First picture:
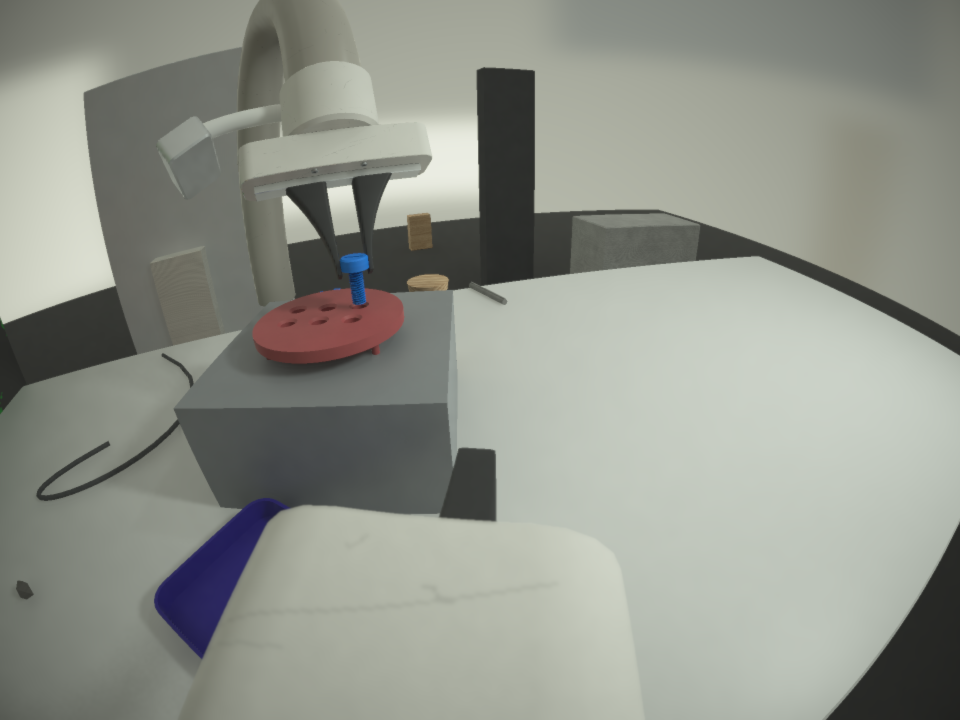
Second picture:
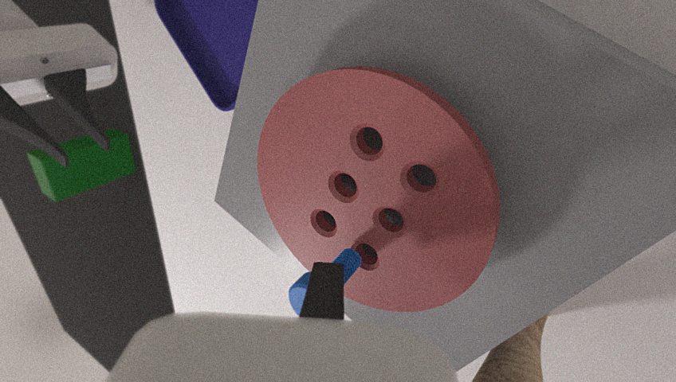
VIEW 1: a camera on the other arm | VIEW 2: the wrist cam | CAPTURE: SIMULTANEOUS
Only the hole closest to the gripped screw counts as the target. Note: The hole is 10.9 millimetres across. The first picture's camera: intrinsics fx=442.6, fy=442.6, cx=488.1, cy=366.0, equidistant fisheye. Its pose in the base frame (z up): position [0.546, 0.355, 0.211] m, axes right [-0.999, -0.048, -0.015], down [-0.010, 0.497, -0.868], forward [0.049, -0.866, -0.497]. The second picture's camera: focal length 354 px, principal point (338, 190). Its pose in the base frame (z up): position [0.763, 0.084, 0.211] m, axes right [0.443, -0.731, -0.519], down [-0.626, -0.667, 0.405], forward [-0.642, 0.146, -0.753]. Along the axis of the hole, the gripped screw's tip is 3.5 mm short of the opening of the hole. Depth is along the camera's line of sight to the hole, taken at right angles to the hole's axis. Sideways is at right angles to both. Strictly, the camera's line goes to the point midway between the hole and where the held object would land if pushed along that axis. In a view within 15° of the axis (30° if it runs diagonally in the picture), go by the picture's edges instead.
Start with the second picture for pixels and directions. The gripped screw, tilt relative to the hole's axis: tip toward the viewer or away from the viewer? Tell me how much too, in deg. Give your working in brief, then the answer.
Tip at (352, 257)
10 mm back along its center line: (340, 270)
If it were straight, that would be at (340, 270)
The difference has a component of 0.0 px toward the viewer
At about 1.61 px/mm, that's 0.0 / 1.61 = 0.0 mm
Its tail end leans asin(0.0 / 10) = 0° that way
=> 0°

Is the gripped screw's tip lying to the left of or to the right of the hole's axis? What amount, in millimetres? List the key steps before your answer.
Tip at (352, 257), hole at (364, 256)
Gap along the axis ≈ 3.5 mm
Pushed straight in, it lands at (356, 253)
Its miss has a component of 8.6 px to the left
Scale that way ≈ 2.33 px/mm
Offset = 8.6 / 2.33 = 3.7 mm
=> 3.7 mm left
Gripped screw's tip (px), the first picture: (359, 302)
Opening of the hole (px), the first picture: (358, 305)
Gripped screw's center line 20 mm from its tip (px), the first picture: (355, 274)
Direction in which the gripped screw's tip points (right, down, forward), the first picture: [0.02, 0.87, 0.50]
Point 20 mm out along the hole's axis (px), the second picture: (340, 284)
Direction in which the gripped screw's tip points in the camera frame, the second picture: [0.52, -0.40, 0.75]
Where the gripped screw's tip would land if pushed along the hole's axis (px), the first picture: (360, 307)
